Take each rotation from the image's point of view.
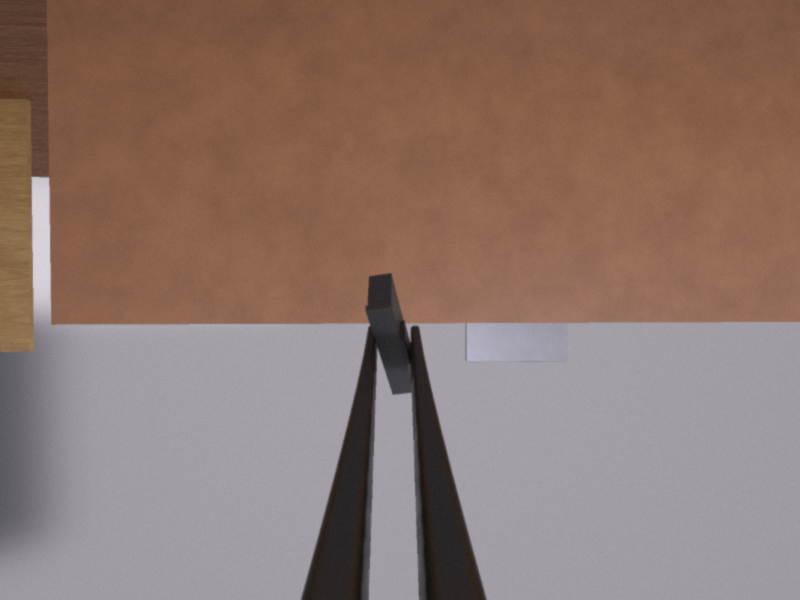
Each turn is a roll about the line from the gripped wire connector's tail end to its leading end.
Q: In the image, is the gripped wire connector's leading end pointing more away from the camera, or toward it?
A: away

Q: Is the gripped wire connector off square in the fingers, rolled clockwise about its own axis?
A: no
